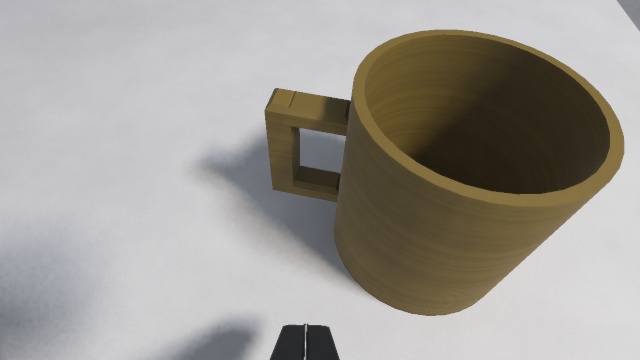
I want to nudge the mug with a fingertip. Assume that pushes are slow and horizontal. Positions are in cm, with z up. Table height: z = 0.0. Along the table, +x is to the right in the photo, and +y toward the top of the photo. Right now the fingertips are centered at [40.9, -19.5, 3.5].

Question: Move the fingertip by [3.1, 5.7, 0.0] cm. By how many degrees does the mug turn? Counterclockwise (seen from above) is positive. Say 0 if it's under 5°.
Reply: -12

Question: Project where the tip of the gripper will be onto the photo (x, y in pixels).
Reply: [388, 179]

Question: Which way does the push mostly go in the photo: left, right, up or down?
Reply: up

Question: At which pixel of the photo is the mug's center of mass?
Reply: [421, 187]

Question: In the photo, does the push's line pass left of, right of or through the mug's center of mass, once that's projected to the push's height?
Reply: Left of it
